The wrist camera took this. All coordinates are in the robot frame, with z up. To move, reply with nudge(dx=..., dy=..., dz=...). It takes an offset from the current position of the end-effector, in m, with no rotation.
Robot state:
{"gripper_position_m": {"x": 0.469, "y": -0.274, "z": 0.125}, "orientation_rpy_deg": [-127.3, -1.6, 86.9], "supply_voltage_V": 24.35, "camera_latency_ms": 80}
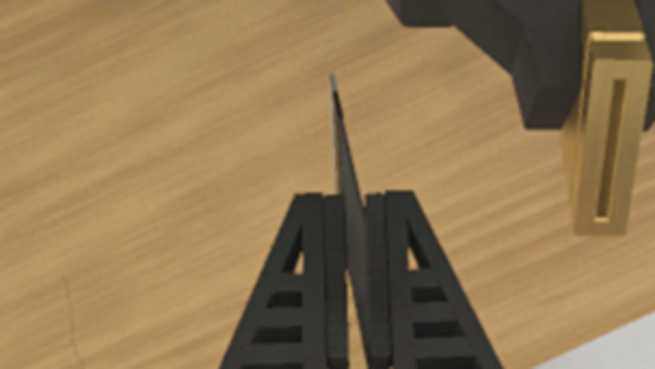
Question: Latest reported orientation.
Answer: [-127.3, -1.6, 86.9]
